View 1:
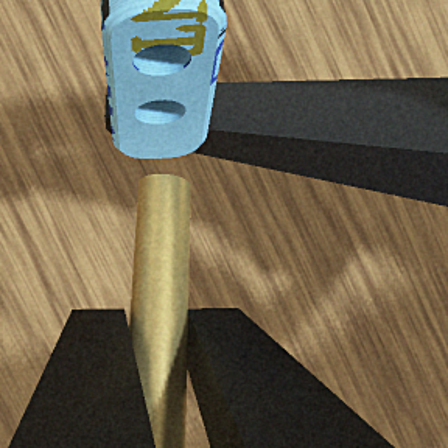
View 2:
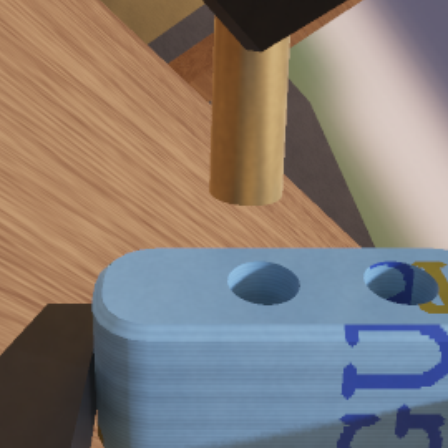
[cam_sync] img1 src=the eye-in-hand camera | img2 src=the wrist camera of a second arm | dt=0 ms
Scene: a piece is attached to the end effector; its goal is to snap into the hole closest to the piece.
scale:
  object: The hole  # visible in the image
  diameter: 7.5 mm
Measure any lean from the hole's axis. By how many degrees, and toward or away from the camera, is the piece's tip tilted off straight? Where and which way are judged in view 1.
2 degrees, away from the camera.
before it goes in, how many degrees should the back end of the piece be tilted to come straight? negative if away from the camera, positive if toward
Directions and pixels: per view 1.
-2°
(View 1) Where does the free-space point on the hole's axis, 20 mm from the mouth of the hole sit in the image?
(173, 247)
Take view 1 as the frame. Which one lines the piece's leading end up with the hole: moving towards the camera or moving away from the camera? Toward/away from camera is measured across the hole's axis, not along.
towards
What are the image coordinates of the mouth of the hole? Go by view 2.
(263, 282)
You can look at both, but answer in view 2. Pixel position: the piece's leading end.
(245, 192)
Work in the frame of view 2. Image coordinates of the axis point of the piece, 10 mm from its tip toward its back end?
(249, 94)
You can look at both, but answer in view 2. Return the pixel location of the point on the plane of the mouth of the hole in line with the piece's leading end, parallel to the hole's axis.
(242, 280)
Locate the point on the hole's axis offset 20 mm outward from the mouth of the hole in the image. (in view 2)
(271, 103)
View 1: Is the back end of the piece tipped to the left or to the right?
left
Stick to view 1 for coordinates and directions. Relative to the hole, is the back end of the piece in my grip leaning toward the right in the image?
No
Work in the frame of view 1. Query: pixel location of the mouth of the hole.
(160, 112)
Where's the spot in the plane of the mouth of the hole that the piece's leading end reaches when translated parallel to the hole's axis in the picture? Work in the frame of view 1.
(158, 119)
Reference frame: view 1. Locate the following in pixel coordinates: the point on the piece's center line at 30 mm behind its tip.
(154, 423)
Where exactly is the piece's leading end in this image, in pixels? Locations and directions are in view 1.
(164, 184)
